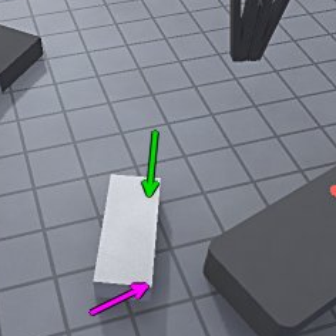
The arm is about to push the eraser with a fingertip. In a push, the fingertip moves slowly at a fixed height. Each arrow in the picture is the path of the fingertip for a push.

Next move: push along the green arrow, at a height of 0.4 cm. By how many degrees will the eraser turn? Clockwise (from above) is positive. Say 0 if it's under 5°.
0
